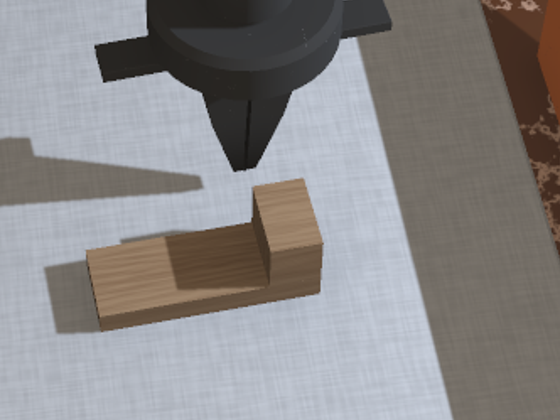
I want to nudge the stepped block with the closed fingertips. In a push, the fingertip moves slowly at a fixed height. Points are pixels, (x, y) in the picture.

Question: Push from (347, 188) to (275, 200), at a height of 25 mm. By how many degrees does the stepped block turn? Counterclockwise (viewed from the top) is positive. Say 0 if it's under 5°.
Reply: 9
